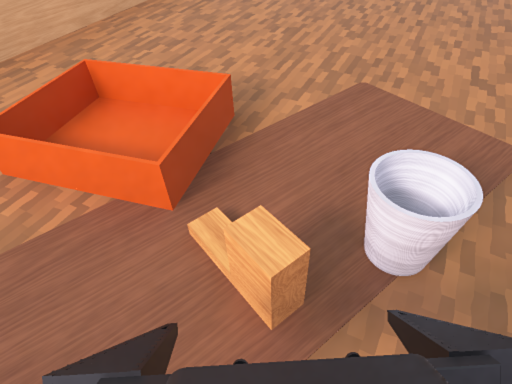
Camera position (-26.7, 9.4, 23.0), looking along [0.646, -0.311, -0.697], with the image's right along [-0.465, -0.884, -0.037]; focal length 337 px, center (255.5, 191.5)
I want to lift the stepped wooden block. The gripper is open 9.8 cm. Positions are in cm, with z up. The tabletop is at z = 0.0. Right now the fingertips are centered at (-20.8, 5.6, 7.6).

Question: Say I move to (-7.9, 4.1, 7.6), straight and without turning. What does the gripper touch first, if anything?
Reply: Nothing

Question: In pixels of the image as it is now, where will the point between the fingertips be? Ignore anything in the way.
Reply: (208, 160)

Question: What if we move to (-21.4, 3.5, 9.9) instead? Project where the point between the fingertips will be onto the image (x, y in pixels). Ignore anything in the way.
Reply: (333, 287)

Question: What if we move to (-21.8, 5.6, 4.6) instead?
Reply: (291, 365)

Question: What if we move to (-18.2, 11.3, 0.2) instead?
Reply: (178, 383)

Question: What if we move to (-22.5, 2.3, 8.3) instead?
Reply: (364, 312)

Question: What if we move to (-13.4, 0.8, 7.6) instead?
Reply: (286, 190)

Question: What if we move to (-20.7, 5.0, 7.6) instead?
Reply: (291, 313)

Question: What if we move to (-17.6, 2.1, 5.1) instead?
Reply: (303, 269)

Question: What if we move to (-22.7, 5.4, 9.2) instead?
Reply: (311, 343)
